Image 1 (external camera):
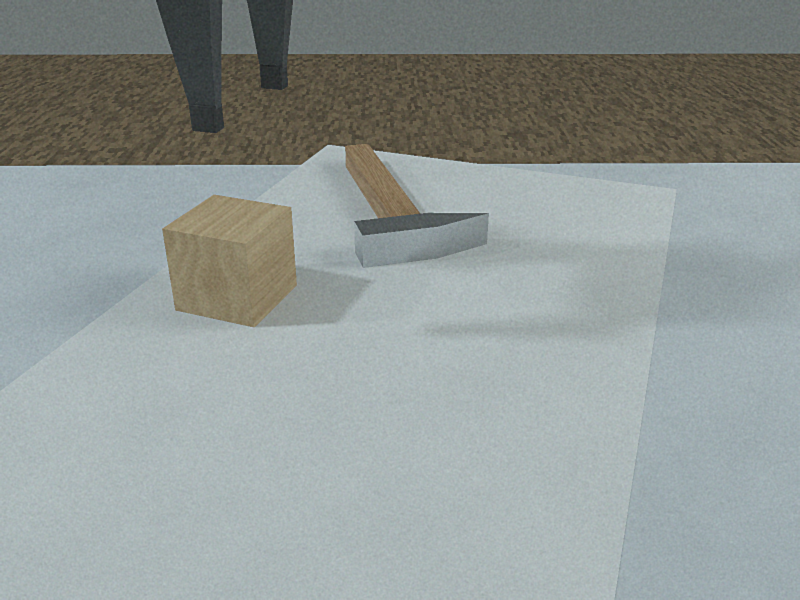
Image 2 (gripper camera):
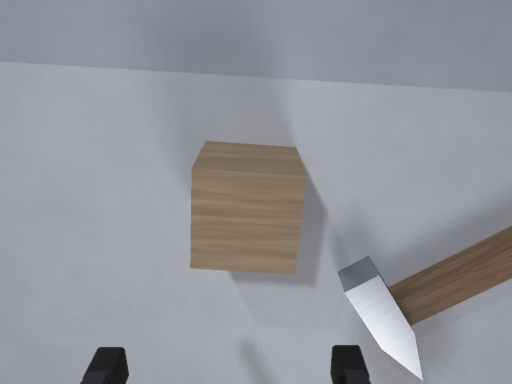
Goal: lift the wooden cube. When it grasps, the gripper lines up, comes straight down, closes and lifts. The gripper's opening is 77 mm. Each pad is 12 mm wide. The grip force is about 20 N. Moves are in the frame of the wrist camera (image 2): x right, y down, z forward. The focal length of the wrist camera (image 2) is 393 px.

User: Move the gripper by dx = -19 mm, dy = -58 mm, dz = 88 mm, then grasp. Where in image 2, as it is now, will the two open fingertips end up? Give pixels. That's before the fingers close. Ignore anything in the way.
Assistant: (143, 202) and (271, 201)

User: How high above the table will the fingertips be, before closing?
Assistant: 31 mm

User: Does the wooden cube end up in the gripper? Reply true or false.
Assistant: false
